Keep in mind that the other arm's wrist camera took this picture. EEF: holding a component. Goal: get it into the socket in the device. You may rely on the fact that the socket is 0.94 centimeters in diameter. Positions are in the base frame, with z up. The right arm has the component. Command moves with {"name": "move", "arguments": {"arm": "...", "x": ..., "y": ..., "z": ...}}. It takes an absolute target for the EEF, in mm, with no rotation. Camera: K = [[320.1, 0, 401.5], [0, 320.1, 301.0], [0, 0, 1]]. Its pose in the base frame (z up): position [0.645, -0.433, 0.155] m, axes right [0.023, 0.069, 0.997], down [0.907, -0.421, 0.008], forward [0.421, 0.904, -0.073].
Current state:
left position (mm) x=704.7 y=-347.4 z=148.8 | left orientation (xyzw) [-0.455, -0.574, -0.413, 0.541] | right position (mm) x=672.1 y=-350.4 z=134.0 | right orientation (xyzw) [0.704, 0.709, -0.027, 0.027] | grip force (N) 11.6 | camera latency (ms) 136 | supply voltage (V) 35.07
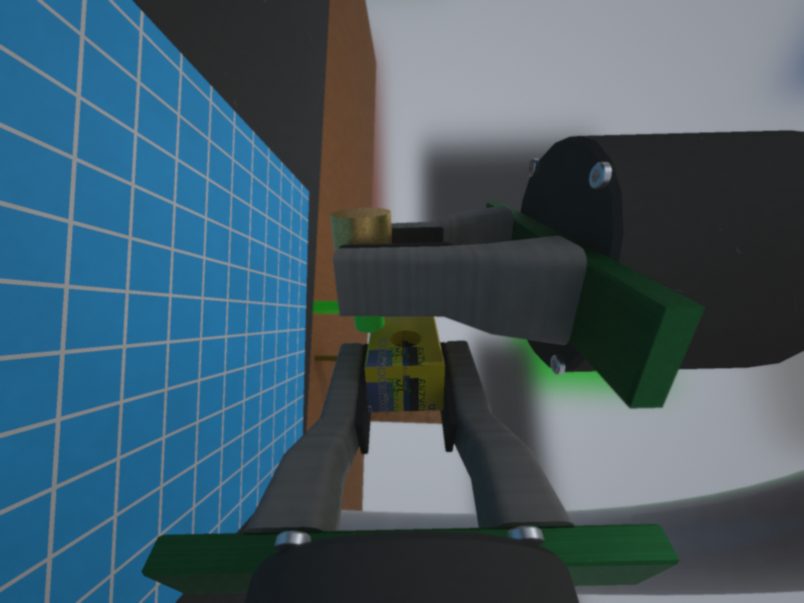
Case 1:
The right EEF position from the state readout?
x=672.1 y=-350.4 z=134.0
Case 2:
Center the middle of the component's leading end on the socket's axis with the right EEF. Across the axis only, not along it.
{"name": "move", "arguments": {"arm": "right", "x": 672.1, "y": -352.6, "z": 144.7}}
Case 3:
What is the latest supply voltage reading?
35.07 V
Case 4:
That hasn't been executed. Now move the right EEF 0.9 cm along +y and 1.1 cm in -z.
{"name": "move", "arguments": {"arm": "right", "x": 672.1, "y": -341.4, "z": 123.0}}
